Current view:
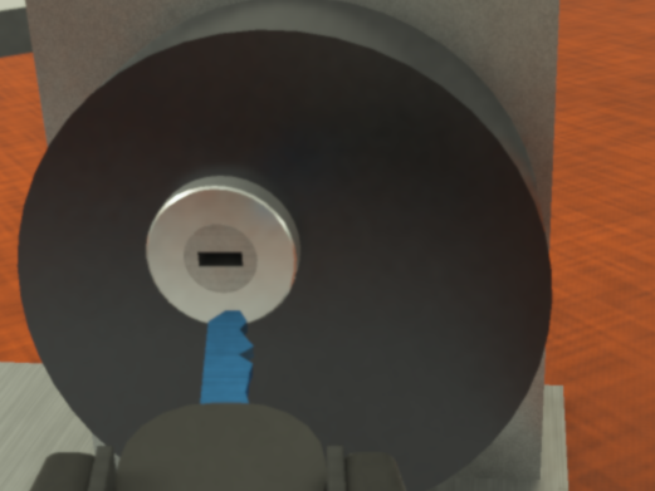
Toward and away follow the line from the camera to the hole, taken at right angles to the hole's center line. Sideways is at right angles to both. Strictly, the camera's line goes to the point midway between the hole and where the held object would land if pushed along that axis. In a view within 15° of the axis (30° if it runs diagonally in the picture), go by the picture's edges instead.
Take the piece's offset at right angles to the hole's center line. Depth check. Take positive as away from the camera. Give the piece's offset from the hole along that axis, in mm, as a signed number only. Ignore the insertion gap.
-3
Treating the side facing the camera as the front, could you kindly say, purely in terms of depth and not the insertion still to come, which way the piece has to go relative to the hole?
Toward the back
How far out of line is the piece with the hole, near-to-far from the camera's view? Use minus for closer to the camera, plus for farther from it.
-3 mm
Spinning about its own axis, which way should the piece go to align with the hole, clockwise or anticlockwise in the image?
It should go anticlockwise.
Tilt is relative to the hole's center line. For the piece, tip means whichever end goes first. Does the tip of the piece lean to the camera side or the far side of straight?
It leans to the camera side, by 5.8°.
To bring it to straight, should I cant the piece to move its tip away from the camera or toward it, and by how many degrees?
Tip away from the camera, 5.8°
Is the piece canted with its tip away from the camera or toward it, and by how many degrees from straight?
Tip toward the camera, 5.8°
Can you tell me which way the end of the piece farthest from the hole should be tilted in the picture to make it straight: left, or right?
Left
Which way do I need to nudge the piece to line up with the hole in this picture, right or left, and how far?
Left, 6 mm
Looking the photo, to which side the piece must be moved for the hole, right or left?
Left
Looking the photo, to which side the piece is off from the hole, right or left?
Right
